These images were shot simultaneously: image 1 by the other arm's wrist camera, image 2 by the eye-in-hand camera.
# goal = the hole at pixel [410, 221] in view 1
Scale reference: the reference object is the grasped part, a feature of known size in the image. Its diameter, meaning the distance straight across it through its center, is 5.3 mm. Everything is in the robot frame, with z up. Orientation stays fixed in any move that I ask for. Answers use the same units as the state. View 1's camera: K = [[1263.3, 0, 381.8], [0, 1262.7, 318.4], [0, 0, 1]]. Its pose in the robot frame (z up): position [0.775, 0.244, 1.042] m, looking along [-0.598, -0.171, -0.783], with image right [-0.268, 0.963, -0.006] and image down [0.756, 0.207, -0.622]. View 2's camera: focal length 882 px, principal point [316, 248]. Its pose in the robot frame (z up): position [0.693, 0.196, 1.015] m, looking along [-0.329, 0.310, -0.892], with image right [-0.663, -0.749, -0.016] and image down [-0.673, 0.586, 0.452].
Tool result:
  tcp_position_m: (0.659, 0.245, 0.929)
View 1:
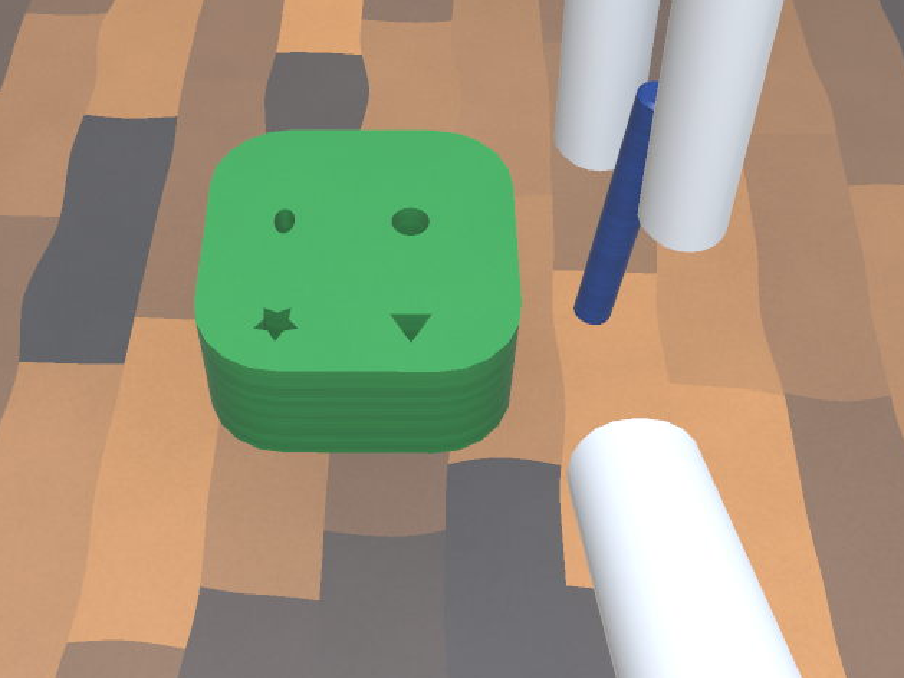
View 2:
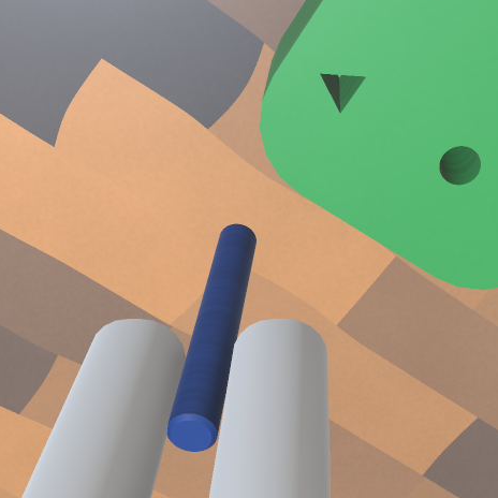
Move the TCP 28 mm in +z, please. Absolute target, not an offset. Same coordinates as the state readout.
(0.659, 0.245, 0.957)

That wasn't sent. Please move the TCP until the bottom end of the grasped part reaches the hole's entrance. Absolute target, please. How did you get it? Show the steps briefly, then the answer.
Now at (0.659, 0.245, 0.929)
Move by (-0.013, -0.030, -0.003)
x: 0.659 - 0.013 = 0.646
y: 0.245 - 0.030 = 0.215
z: 0.929 - 0.003 = 0.926
So: (0.646, 0.215, 0.926)
